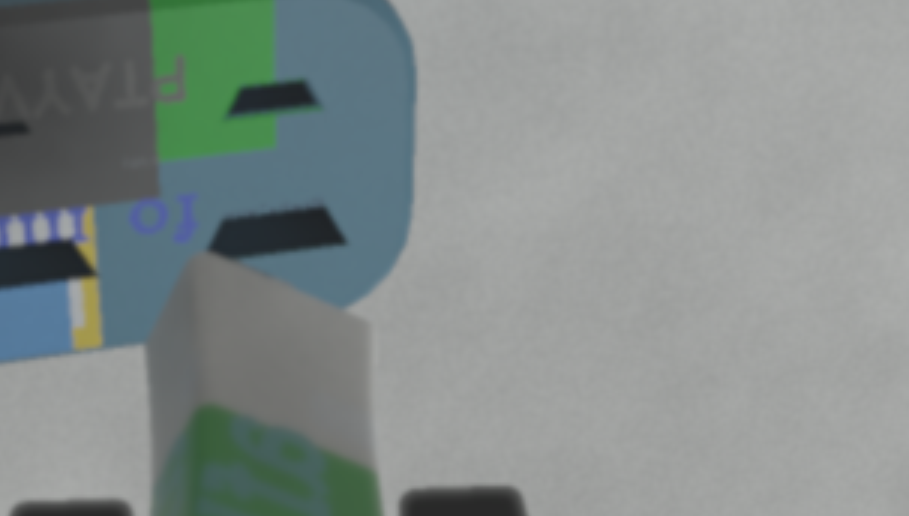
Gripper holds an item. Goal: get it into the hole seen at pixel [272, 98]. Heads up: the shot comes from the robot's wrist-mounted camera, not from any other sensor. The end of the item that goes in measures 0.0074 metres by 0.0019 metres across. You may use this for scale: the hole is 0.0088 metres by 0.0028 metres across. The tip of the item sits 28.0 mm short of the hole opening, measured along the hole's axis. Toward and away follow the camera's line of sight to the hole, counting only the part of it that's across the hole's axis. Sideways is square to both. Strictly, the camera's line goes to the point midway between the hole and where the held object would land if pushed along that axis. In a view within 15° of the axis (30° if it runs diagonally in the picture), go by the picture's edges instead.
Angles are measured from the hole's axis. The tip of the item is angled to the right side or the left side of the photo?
It is angled to the right side.
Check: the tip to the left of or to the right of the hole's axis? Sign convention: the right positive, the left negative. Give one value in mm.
-8.1
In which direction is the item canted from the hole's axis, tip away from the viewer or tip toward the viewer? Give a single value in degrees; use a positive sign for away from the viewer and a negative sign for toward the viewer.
12
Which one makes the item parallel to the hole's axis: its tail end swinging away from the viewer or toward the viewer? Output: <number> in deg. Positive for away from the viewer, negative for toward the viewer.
12
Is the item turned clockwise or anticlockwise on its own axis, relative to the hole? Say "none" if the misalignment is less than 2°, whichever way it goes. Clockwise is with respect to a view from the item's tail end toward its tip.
clockwise
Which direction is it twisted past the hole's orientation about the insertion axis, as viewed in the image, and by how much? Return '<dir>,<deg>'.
clockwise,27
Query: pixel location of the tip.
(258, 281)
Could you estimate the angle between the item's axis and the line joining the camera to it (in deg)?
24°
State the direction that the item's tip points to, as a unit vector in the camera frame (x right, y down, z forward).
[-0.01, -0.41, 0.91]
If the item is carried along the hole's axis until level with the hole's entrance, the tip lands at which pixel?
(190, 129)
